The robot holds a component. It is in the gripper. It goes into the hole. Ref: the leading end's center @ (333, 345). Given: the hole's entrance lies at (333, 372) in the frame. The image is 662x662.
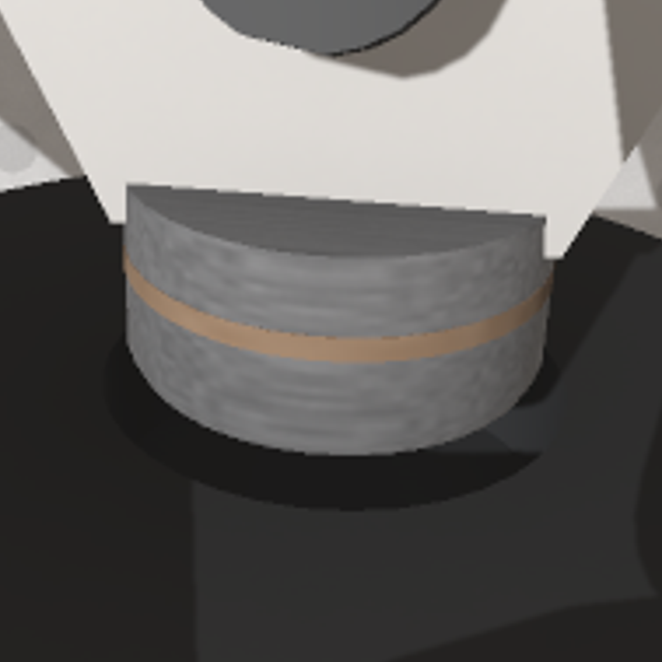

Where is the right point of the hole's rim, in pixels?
(565, 384)
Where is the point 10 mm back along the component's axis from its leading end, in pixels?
(339, 216)
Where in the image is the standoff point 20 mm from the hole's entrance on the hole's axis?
(346, 108)
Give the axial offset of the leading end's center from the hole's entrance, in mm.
2.5
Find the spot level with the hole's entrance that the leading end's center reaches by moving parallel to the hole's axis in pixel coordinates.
(332, 376)
